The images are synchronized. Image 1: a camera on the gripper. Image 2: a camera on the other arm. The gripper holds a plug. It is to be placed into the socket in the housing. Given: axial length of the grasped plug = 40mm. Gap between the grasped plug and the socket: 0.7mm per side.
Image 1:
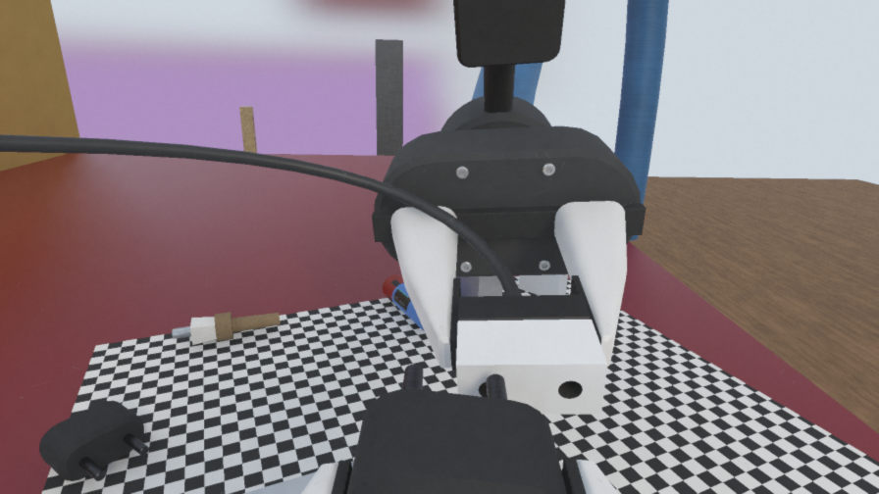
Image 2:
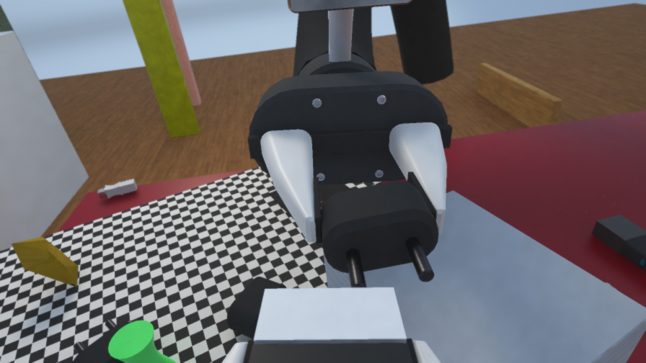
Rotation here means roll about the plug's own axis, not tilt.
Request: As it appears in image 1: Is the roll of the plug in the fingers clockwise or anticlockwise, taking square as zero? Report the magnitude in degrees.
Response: clockwise, 9.6°

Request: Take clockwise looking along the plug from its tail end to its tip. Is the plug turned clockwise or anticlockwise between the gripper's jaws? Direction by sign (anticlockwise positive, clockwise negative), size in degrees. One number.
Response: -9.6
